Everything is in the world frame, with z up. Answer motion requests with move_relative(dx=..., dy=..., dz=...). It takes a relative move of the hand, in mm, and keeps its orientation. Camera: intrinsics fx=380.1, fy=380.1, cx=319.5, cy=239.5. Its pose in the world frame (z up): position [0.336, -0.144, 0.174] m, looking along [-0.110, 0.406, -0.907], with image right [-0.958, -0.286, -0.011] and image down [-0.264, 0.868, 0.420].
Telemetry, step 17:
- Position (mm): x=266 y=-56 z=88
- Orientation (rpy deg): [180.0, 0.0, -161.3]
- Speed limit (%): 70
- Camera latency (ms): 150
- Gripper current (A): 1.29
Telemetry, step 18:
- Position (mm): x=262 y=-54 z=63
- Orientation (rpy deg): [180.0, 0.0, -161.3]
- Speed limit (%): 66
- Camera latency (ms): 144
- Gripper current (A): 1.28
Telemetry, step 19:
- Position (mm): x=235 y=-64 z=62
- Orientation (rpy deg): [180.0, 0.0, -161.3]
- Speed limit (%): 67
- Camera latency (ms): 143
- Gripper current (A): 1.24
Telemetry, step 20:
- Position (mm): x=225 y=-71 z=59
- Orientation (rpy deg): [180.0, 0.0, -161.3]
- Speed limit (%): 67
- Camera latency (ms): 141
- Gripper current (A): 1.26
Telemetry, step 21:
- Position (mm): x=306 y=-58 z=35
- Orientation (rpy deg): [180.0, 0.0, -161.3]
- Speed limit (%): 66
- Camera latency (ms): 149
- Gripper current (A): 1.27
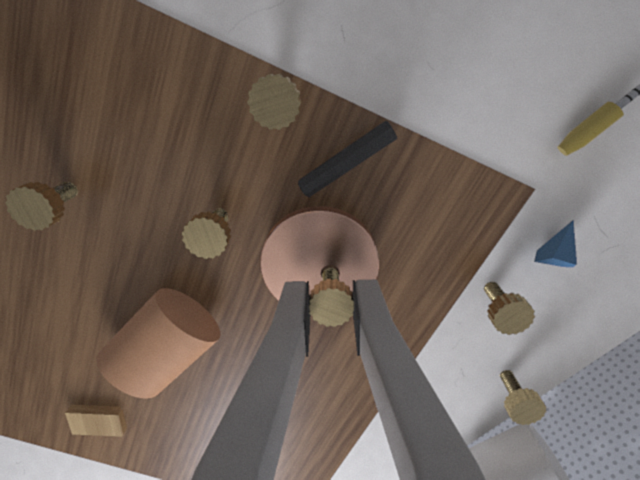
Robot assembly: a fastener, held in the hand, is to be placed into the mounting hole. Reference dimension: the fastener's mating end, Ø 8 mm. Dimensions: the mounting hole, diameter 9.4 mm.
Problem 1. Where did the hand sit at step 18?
x=262 y=-54 z=63

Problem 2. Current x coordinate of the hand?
306

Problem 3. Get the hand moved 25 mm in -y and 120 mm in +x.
move_relative(dx=120, dy=-25, dz=0)

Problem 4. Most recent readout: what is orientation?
[180.0, 0.0, -161.3]

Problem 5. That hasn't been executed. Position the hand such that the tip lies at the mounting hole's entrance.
move_relative(dx=0, dy=0, dz=-1)
